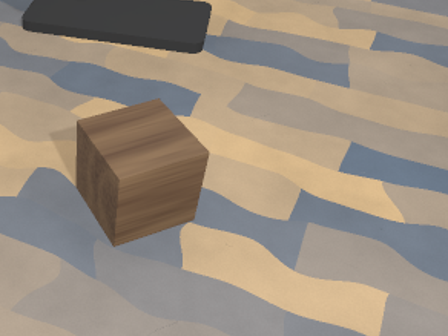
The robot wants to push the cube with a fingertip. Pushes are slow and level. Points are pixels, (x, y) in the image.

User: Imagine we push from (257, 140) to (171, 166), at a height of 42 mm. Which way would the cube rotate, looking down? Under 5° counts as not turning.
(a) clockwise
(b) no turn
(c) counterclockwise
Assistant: a
